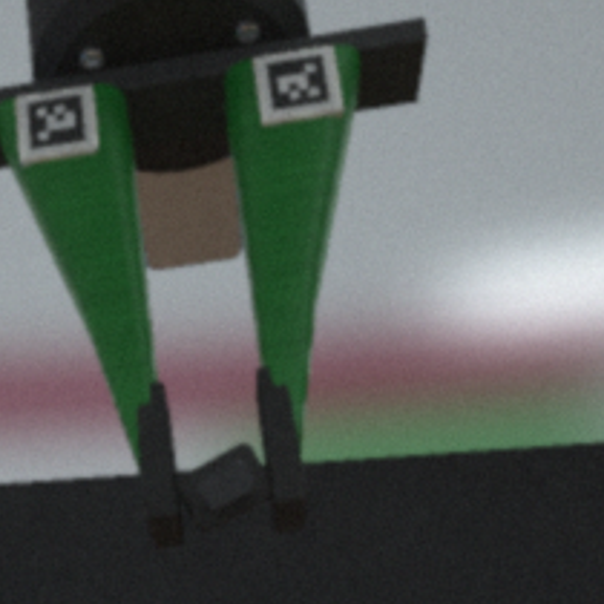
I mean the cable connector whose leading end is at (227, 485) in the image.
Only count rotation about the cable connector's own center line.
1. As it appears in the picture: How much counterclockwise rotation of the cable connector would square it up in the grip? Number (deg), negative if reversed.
-21
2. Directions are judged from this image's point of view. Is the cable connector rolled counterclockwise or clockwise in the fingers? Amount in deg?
Counterclockwise, 21°
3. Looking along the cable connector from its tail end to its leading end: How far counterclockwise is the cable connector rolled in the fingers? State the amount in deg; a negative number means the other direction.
-21
